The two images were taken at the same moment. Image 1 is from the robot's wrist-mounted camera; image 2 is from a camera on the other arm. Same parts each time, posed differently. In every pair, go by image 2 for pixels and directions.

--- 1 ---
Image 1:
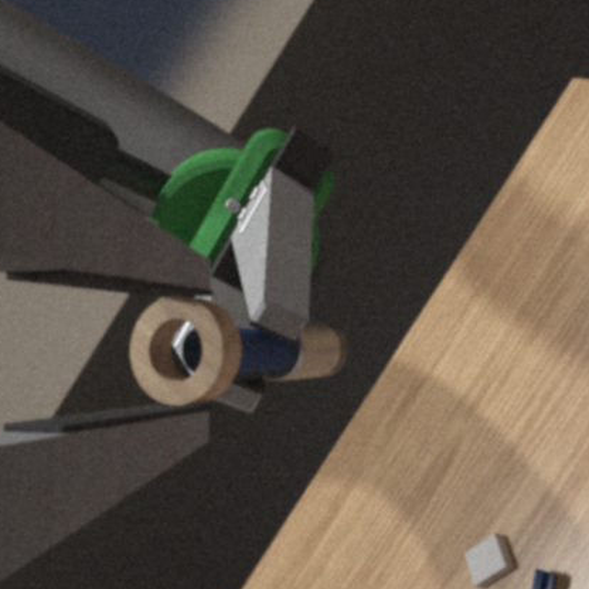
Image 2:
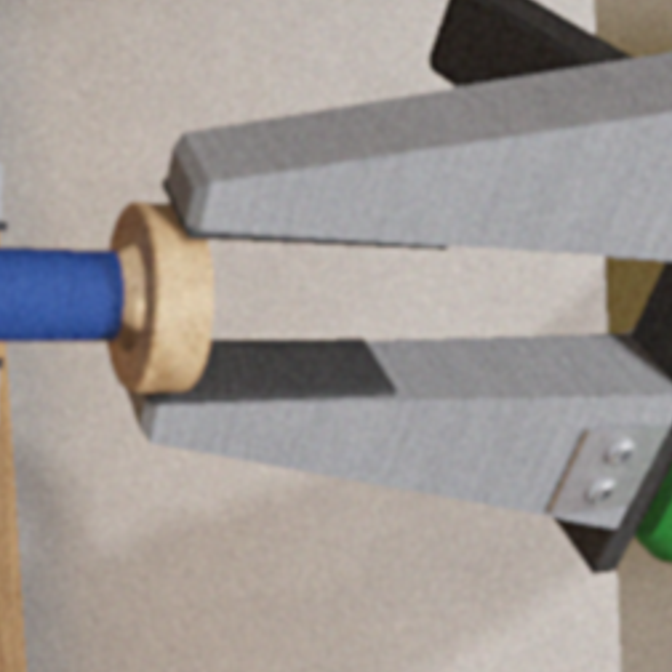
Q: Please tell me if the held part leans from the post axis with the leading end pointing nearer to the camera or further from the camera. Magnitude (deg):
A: 0.0°
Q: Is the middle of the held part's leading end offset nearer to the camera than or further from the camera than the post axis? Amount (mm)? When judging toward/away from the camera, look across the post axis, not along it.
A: 0 mm
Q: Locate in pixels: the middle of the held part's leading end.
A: x=127, y=296
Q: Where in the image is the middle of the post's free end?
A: x=112, y=296
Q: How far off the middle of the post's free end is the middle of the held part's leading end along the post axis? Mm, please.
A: 2 mm

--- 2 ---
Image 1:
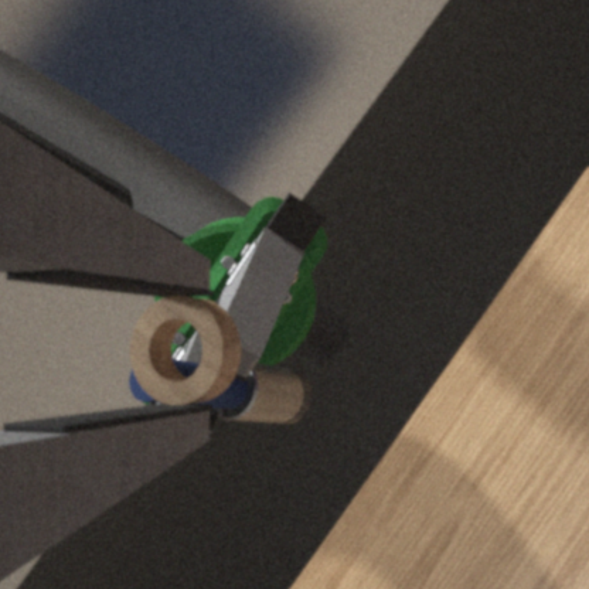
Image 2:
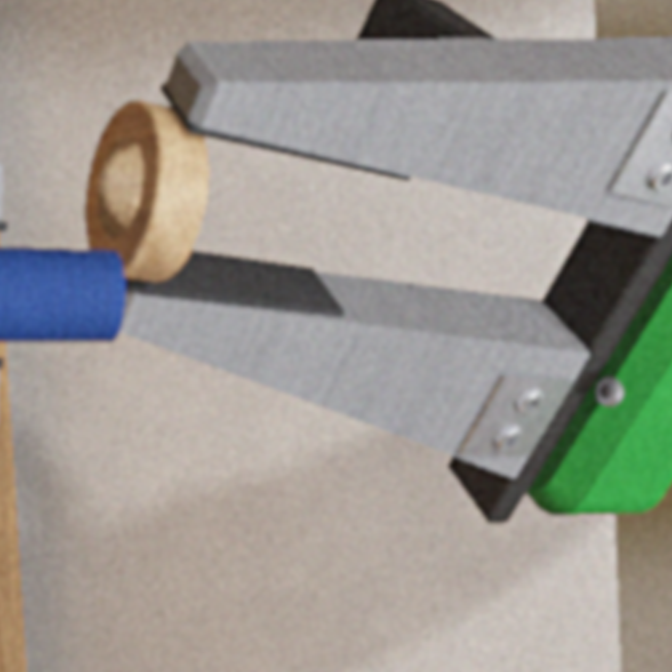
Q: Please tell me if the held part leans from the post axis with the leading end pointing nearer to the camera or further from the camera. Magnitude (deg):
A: 7.9° nearer
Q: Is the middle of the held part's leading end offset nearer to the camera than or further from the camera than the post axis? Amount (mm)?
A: 10 mm further
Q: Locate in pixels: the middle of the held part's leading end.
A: x=119, y=186
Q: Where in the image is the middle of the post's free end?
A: x=112, y=296
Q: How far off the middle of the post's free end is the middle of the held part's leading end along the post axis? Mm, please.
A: 3 mm

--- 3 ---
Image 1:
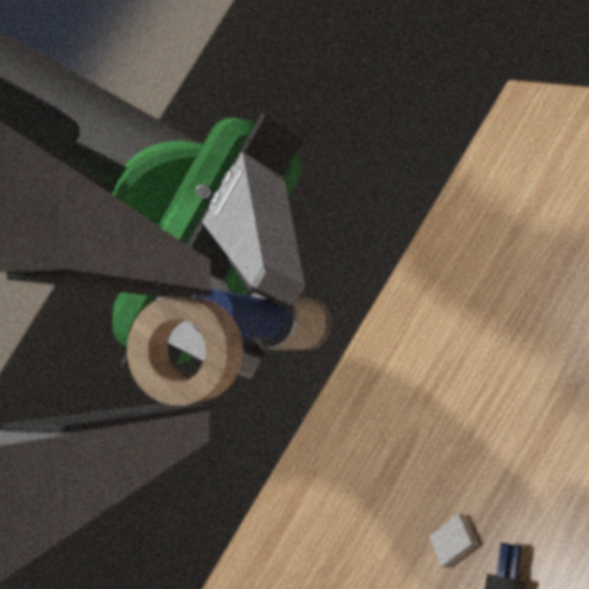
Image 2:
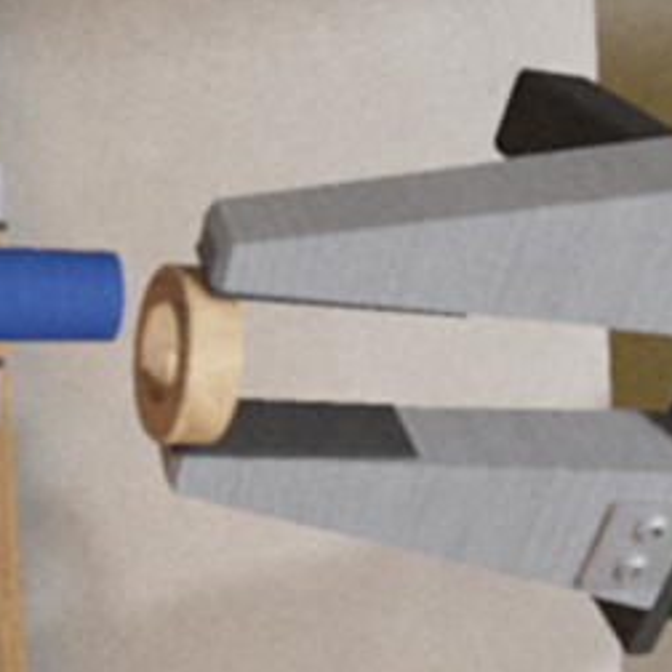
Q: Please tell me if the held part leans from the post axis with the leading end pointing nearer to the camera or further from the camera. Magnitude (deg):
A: 0.6° nearer
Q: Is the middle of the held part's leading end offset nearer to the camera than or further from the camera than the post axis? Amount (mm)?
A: 5 mm further
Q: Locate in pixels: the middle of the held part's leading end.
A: x=159, y=351
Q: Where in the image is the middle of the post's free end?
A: x=112, y=296
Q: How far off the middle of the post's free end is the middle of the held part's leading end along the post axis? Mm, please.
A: 7 mm
